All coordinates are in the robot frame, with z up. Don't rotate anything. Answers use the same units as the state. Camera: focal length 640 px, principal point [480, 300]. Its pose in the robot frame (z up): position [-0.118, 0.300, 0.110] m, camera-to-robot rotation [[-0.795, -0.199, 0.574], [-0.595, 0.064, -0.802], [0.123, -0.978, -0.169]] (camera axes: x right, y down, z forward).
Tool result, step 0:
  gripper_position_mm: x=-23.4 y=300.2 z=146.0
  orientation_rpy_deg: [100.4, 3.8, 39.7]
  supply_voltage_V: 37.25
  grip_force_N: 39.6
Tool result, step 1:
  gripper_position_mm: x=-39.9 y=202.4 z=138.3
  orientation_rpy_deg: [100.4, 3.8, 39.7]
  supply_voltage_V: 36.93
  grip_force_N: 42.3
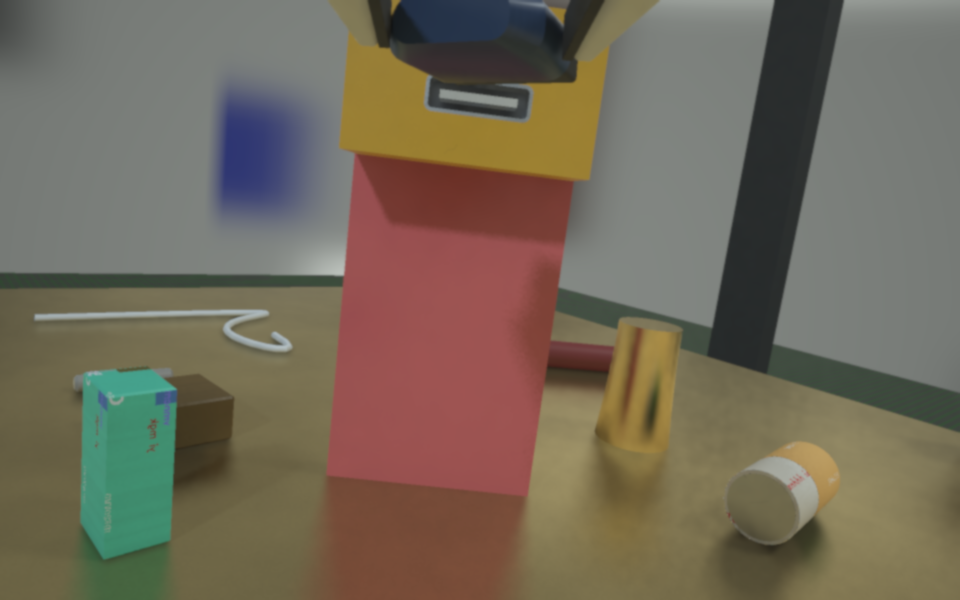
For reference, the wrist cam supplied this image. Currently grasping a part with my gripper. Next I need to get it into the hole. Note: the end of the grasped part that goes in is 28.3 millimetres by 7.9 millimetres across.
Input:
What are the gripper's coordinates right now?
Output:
x=-39.9 y=202.4 z=138.3
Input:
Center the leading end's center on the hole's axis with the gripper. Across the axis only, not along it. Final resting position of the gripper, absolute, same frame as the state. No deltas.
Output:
x=-34.5 y=206.6 z=136.5
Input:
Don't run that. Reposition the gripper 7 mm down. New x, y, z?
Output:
x=-39.9 y=202.4 z=131.3
